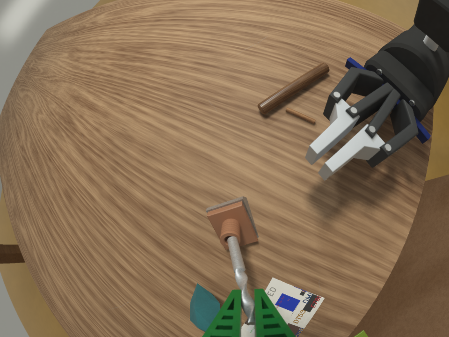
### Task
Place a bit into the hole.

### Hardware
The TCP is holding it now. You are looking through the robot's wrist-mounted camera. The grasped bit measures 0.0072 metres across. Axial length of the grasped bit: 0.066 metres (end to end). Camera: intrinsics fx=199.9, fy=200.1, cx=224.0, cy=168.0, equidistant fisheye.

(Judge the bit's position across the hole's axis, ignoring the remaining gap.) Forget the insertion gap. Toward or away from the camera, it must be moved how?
Away from the camera
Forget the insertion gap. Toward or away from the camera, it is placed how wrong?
Too much toward the camera
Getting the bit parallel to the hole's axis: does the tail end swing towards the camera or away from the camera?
towards
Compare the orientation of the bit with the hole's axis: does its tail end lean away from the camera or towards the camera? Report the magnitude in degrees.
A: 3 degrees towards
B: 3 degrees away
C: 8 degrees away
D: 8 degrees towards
B
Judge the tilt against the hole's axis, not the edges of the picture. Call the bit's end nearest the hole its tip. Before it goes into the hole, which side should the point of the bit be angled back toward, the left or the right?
It should be angled back toward the right.
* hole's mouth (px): [230, 240]
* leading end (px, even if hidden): [232, 239]
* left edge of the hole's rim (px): [224, 240]
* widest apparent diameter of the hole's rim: 11 px
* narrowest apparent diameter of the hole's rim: 8 px
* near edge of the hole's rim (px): [230, 236]
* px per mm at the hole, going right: 1.4
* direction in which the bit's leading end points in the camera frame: [-0.13, -0.38, 0.92]
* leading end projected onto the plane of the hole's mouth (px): [232, 238]
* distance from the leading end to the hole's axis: 2.7 mm
